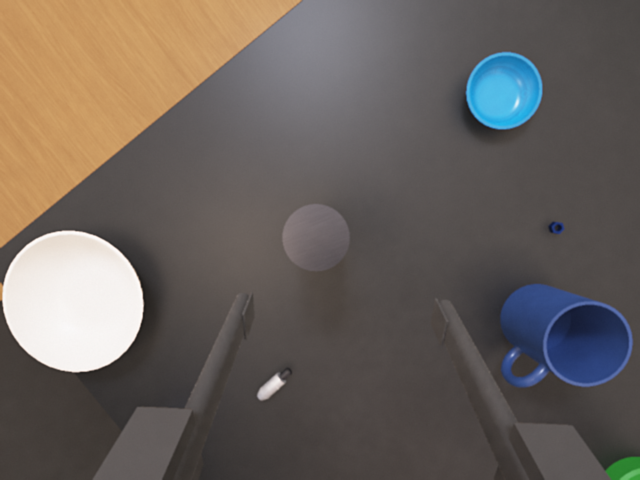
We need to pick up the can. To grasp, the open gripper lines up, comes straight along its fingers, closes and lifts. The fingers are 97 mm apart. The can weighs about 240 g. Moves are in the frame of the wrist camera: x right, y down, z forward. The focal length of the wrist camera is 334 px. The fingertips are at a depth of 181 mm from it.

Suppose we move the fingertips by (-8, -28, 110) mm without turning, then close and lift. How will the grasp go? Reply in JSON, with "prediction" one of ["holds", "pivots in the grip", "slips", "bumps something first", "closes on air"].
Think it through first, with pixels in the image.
Open fingertips: (269, 247) and (380, 251)
Their height above the table: 105 mm
Way in: clear.
The fingers overlap it by 32 mm from their tips.
Width at the pads: 51 mm
Once gripped, the pads press on it about 10° from head-on.
Weight: about 240 g
Center of mass: (318, 233)
The pads can hold that.
Answer: {"prediction": "holds"}
